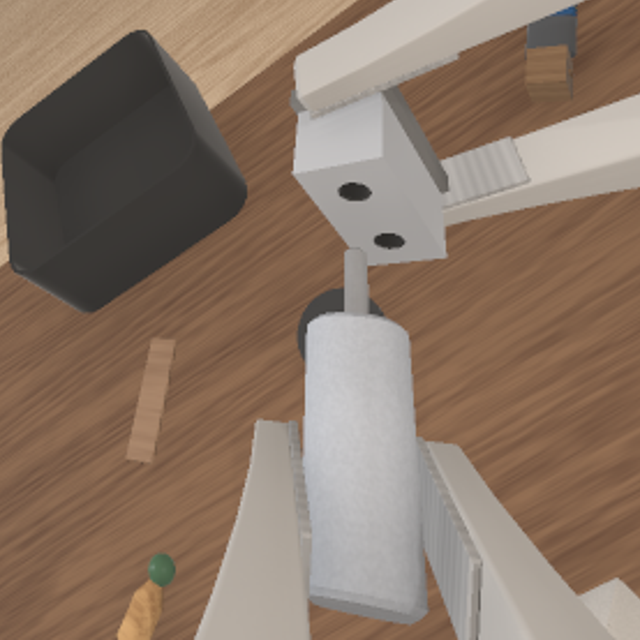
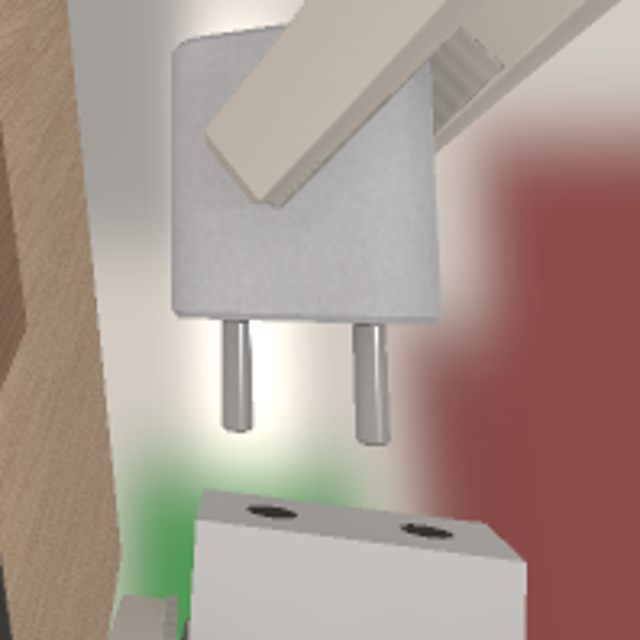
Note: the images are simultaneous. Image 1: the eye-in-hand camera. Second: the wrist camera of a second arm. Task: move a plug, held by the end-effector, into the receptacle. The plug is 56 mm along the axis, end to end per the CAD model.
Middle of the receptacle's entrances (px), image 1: (372, 217)
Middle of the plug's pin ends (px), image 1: (355, 272)
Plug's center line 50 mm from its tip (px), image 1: (360, 564)
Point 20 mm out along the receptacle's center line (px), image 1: (372, 308)
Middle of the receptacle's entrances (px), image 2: (347, 521)
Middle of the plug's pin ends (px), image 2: (302, 437)
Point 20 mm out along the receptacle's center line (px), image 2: (354, 360)
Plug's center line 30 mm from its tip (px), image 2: (297, 216)
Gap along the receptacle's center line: 9 mm
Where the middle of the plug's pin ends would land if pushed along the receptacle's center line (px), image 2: (299, 505)
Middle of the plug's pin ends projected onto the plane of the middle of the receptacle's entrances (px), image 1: (355, 235)

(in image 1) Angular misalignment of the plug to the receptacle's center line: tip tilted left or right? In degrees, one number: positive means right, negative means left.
-2

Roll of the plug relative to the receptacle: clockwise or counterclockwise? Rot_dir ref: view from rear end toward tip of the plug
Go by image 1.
Clockwise

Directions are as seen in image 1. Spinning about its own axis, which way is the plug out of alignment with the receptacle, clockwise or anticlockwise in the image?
It's out clockwise.

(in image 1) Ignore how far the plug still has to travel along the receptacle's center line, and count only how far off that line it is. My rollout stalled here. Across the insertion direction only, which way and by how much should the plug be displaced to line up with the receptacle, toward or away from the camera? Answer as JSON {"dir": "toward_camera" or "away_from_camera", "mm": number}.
{"dir": "toward_camera", "mm": 7}

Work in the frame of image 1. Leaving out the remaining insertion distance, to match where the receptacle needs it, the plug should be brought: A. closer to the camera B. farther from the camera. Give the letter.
A

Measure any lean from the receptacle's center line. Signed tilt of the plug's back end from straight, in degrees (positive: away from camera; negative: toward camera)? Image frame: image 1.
+4°

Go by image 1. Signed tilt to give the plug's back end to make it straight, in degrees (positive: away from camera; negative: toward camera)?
-4°

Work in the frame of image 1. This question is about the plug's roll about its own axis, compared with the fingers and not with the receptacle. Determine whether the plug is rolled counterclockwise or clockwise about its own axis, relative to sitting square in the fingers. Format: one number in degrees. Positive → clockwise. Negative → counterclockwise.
-8

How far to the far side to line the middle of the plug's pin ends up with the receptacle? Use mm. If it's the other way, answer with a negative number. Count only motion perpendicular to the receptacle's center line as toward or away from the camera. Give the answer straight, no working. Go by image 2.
-5
